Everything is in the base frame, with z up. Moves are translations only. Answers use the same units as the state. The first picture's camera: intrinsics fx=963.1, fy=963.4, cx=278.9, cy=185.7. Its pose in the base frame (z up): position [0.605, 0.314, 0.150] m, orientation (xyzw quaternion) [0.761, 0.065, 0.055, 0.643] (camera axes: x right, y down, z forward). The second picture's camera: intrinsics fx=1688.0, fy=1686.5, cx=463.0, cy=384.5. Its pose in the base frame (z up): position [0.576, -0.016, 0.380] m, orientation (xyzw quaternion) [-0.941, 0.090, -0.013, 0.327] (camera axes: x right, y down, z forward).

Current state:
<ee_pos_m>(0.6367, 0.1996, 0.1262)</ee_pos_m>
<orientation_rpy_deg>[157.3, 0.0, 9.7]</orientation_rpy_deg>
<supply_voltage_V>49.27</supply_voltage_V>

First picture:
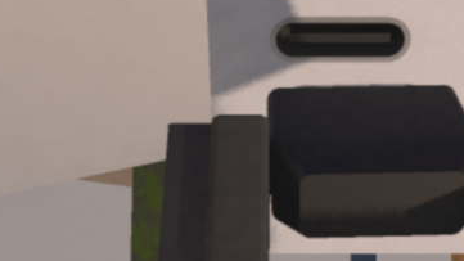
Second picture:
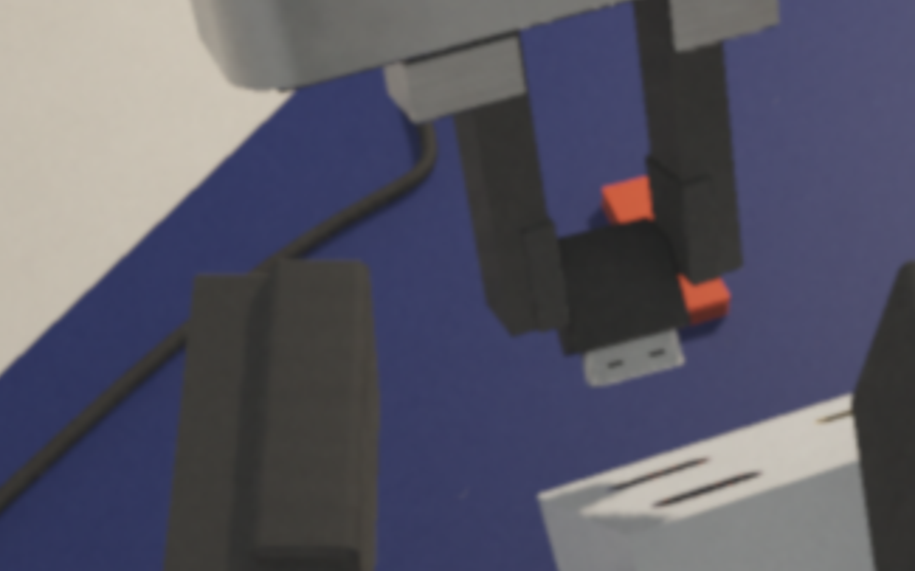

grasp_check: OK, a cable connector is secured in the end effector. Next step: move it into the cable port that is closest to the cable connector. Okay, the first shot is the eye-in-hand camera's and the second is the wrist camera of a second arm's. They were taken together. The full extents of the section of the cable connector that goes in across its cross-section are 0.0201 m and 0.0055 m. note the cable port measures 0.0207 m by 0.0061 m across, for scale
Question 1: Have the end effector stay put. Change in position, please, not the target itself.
(0.0000, 0.0000, 0.0000)

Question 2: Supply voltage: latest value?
49.27 V
